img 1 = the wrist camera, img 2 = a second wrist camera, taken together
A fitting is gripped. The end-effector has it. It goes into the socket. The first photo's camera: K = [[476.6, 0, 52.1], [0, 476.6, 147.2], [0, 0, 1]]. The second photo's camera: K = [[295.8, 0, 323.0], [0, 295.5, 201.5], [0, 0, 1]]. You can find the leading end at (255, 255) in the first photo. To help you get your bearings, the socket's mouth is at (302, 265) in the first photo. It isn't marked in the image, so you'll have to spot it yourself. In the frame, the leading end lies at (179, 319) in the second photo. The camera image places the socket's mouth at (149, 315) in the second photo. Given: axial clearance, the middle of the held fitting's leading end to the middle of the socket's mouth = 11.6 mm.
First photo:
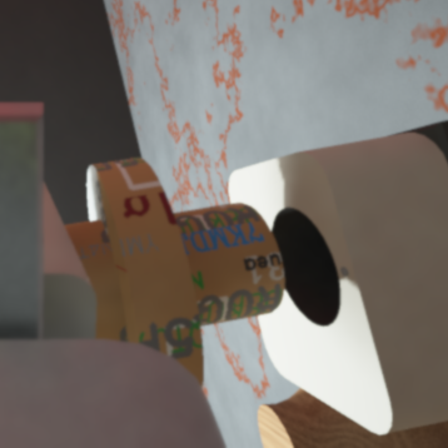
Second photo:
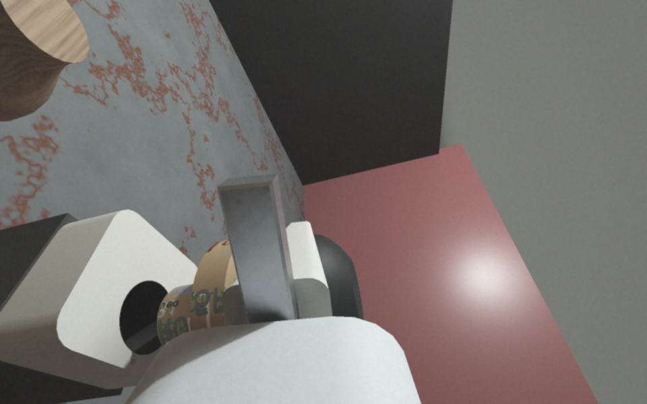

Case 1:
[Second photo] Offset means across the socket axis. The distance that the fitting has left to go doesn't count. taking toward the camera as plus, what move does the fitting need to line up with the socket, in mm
+3.2 mm
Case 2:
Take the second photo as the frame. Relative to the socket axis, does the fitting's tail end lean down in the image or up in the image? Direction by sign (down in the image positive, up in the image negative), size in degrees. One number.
+1
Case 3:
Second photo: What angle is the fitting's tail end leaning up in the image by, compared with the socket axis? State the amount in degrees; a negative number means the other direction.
-1
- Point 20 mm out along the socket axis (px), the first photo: (224, 279)
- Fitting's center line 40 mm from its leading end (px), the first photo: (96, 283)
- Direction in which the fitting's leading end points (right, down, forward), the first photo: [0.99, -0.16, 0.05]
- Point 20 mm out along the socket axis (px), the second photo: (192, 308)
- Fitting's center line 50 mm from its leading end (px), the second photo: (293, 301)
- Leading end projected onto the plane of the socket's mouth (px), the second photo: (154, 324)
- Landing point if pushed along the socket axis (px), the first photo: (301, 247)
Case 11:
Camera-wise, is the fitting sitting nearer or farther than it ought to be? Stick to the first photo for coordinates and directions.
nearer
